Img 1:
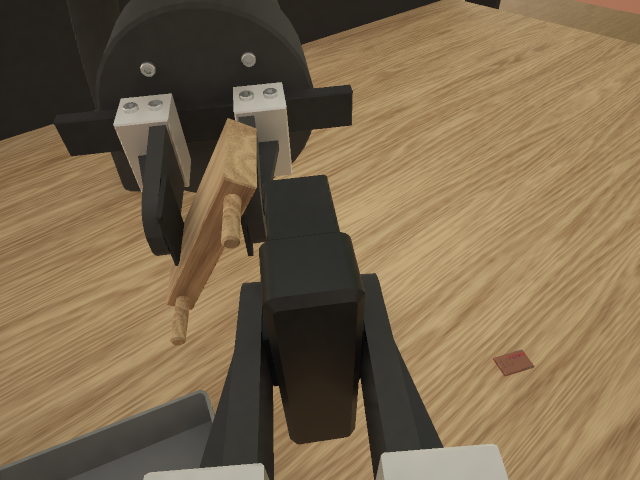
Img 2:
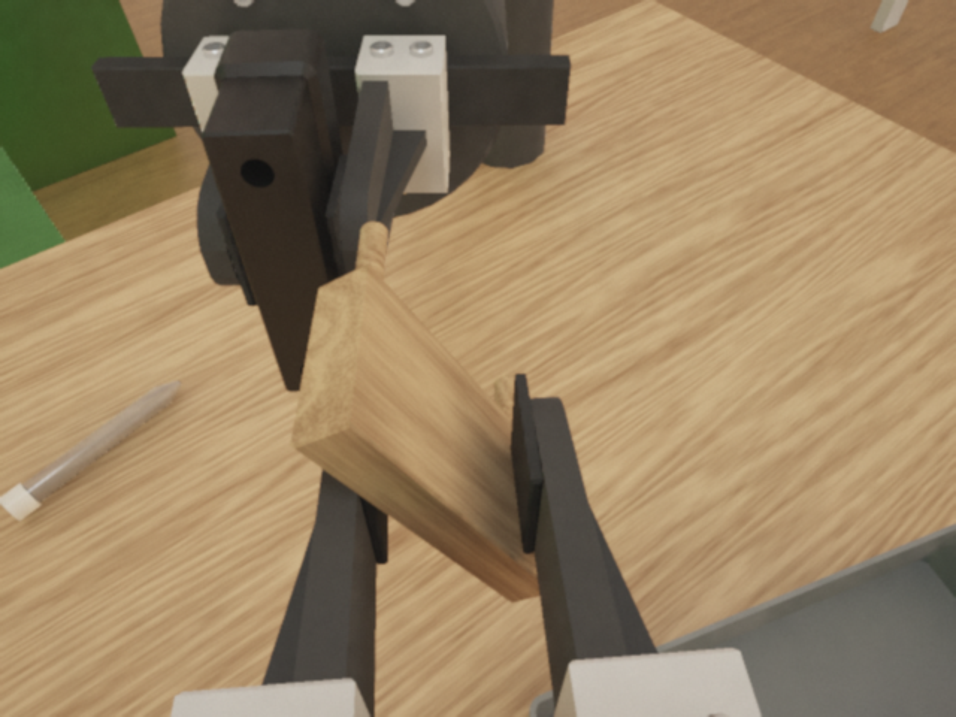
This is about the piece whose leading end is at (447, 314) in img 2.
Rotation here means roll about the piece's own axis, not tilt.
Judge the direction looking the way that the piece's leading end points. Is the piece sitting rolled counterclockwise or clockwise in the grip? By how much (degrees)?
29° counterclockwise

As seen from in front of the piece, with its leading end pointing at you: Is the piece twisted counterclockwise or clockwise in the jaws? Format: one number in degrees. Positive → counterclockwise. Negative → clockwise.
-29

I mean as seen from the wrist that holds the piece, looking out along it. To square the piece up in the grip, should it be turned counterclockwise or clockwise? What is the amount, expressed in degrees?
29° clockwise

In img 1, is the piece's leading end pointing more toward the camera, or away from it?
toward
